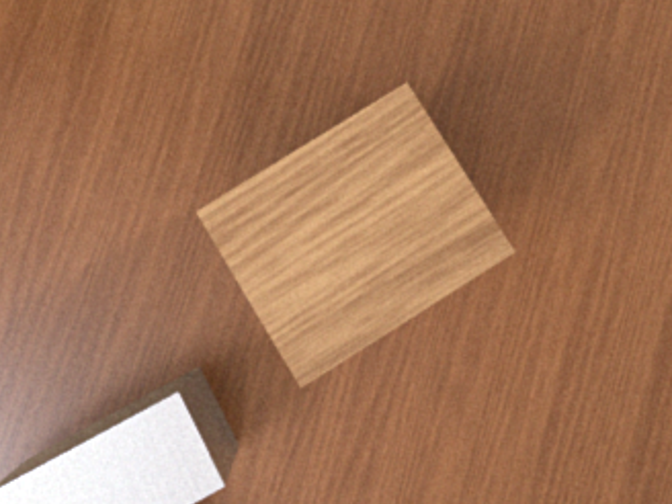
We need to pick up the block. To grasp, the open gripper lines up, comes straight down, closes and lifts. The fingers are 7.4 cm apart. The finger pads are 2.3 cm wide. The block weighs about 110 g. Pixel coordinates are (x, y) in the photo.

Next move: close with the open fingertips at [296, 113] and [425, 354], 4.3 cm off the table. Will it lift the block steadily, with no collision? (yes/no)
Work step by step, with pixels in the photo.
Way in: clear.
The fingers overlap it by 1.0 cm from their tips.
Width at the pads: 5.2 cm
Once gripped, the pads press on it head-on.
Weight: about 110 g
Center of mass: [350, 228], 0.2 cm horizontally from the middle of where it's gripped
The pads can hold that.
Answer: yes
